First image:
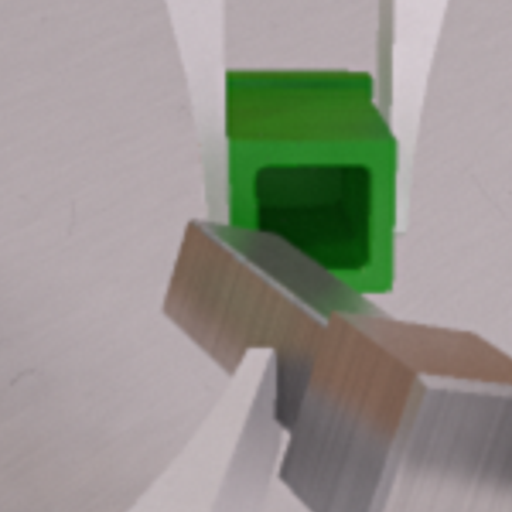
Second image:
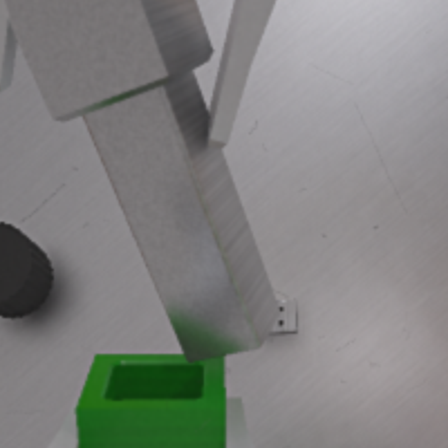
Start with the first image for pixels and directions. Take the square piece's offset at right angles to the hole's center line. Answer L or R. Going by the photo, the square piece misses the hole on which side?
L

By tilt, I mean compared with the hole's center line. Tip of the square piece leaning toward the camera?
Yes

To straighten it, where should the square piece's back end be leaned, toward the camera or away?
It should be leaned toward the camera.

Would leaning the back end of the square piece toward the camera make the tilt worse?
No

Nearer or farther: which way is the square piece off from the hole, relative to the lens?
Farther

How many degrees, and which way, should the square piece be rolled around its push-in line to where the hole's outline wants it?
19° counterclockwise.

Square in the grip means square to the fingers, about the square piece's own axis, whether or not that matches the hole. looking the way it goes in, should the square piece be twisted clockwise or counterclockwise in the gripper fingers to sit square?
counterclockwise

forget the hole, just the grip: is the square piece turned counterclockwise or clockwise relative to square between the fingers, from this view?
clockwise

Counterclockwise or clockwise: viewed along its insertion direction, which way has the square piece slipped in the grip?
It has slipped clockwise in the grip.

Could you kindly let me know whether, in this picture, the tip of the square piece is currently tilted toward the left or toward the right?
The tip is tilted toward the left.
